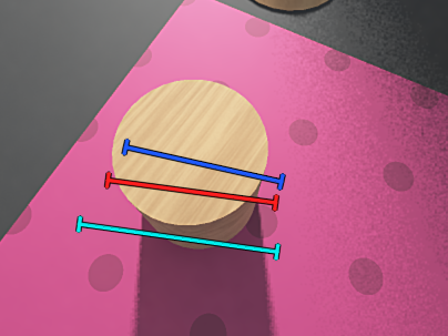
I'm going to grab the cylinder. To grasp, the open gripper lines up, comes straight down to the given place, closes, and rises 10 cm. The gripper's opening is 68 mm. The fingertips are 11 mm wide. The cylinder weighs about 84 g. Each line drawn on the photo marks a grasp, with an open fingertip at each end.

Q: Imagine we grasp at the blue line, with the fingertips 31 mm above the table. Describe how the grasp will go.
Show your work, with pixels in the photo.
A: Open fingertips: (125, 147) and (281, 181)
Way in: clear.
The fingers overlap it by 27 mm from their tips.
Width at the pads: 54 mm
Once gripped, the pads press on it head-on.
Weight: about 84 g
Center of mass: (196, 170), 3 mm horizontally from the middle of where it's gripped
The pads can hold that.
Answer: It's held firmly, and lifts cleanly.
